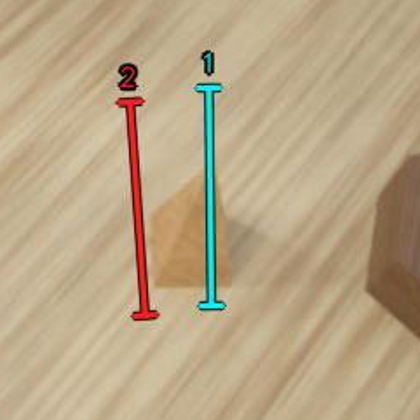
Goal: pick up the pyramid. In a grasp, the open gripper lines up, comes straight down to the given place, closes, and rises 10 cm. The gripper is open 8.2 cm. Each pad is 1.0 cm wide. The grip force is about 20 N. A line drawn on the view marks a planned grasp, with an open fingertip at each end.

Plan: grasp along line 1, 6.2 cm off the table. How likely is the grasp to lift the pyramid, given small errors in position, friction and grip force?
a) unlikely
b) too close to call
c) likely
c
